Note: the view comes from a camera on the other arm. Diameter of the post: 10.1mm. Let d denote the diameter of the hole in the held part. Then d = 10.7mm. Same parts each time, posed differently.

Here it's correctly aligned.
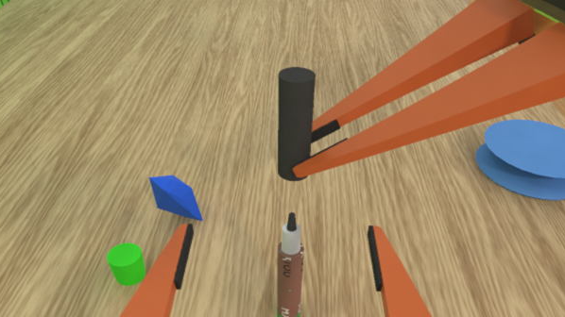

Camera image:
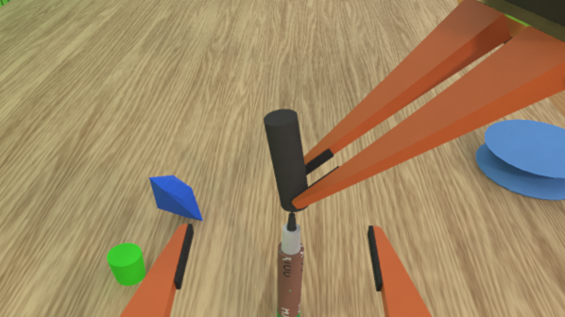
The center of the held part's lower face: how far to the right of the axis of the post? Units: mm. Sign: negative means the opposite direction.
1.5

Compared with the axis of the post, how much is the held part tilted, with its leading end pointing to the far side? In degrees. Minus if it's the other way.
-1

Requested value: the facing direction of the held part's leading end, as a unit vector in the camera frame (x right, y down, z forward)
[0.14, 0.73, 0.66]
